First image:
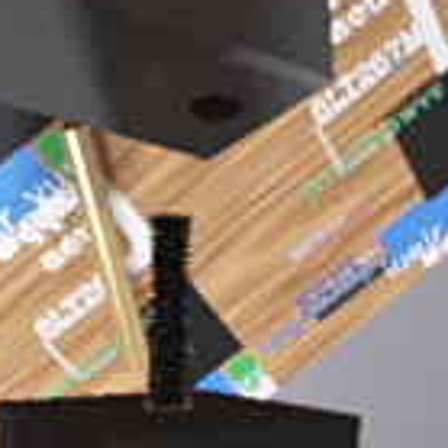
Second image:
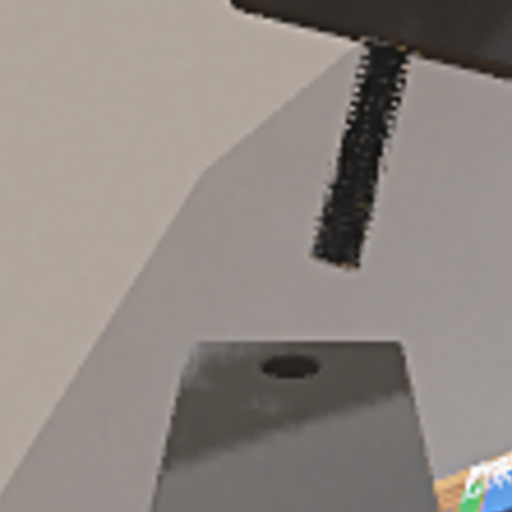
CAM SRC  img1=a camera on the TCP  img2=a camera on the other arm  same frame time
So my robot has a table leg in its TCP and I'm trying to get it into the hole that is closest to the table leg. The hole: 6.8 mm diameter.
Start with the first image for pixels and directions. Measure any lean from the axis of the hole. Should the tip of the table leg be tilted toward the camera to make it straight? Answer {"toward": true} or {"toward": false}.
{"toward": false}
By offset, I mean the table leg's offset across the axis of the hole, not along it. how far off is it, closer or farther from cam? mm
farther, 1.7 mm
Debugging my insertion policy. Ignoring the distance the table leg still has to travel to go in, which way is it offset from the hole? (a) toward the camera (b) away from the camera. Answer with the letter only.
b
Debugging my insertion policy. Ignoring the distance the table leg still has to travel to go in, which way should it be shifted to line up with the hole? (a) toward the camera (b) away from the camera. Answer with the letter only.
a
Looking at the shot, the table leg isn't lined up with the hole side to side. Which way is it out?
Left
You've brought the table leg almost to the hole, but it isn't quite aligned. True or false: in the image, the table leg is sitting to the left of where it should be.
True
